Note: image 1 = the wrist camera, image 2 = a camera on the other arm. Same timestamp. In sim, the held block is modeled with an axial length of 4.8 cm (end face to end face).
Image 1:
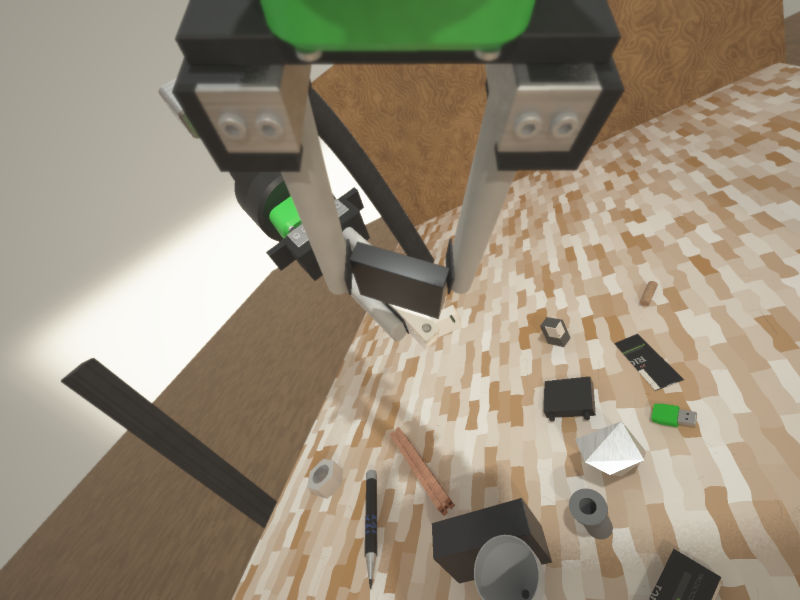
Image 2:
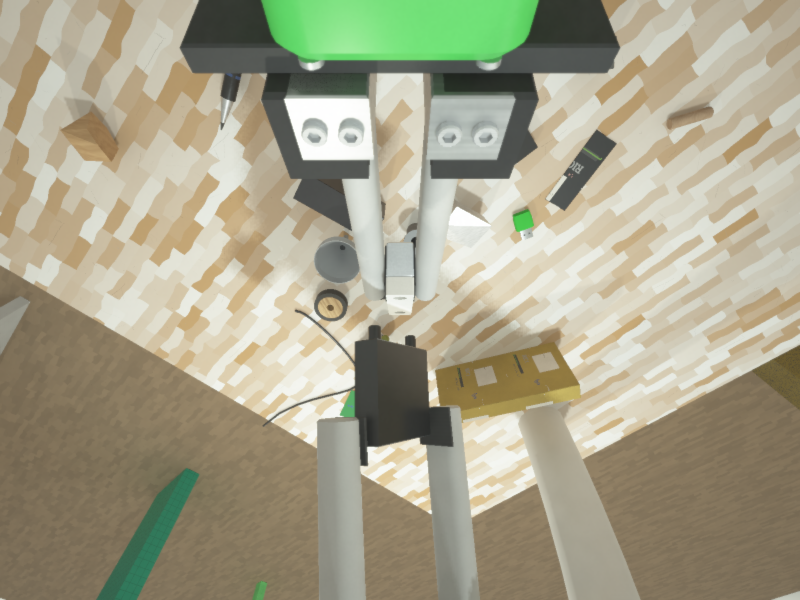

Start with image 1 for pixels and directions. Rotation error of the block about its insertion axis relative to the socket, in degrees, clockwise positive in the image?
-29
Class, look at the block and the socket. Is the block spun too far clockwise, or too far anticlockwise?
anticlockwise
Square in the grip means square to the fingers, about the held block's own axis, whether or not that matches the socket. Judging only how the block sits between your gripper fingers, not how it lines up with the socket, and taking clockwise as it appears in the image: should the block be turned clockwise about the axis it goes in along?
No
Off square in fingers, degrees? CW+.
+20°
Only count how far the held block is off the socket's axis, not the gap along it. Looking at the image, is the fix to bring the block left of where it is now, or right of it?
The fix is to bring it right.
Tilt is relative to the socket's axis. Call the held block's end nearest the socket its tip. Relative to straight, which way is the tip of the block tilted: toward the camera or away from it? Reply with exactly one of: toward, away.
toward
